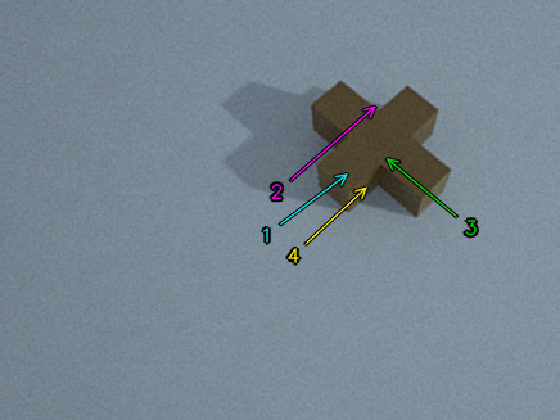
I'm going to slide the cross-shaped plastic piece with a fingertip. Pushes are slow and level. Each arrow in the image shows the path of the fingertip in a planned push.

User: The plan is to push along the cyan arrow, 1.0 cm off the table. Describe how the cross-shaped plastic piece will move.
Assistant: It slides along with almost no turn.
